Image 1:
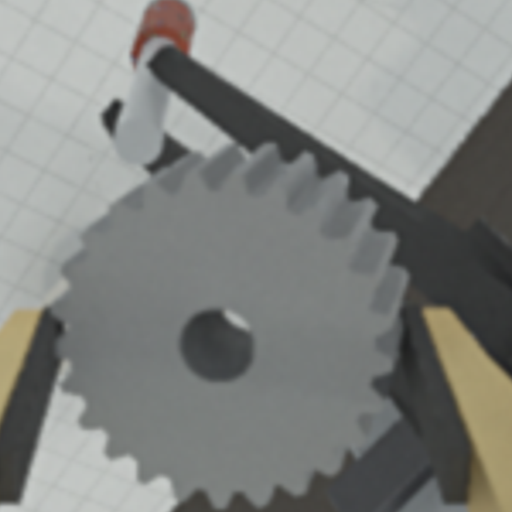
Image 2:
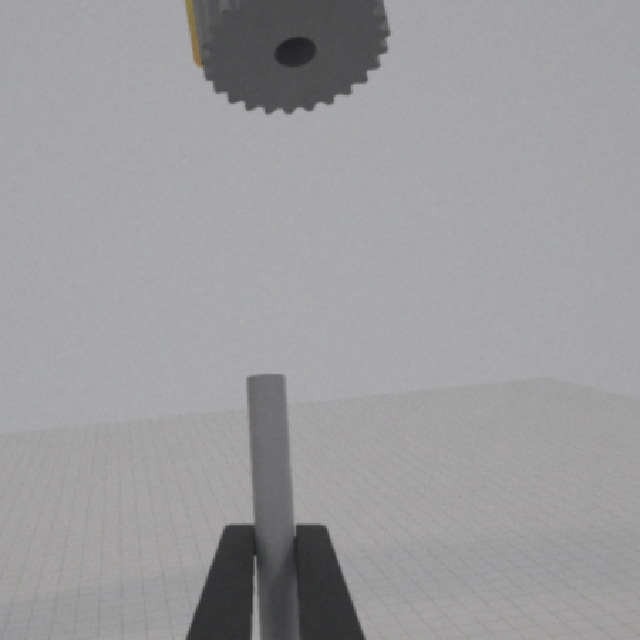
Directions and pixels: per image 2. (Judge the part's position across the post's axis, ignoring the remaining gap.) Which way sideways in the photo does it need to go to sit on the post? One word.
left

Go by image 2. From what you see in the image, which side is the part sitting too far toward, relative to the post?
The right

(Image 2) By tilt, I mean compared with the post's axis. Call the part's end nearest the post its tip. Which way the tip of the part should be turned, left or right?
It should be turned to the left.

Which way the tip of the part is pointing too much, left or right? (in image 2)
It points too much to the right.

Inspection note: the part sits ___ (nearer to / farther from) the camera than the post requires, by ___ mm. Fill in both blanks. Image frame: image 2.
Nearer to, 14.2 mm

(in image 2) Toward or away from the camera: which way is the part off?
Toward the camera

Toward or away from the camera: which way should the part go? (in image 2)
Away from the camera

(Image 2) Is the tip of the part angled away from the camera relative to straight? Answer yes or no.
no

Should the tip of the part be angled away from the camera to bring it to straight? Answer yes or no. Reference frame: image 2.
yes
